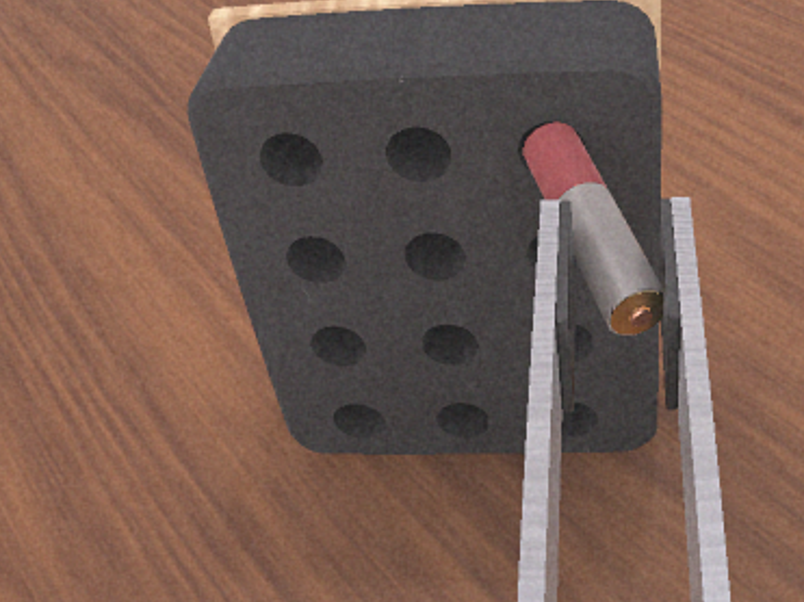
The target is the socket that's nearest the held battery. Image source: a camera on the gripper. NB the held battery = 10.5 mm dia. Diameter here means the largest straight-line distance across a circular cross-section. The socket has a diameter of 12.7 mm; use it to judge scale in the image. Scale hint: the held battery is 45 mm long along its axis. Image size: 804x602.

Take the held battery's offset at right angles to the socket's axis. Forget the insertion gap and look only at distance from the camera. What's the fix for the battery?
Move it away from the camera.
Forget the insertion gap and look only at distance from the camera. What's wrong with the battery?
Too close to the camera.
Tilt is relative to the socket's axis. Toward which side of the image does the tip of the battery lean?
Left
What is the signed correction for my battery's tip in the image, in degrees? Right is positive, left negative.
20°
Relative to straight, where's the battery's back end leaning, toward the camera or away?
It's leaning away from the camera.
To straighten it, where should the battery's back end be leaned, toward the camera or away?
It should be leaned toward the camera.
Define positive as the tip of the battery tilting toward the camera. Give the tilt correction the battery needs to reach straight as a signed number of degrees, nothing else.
-4
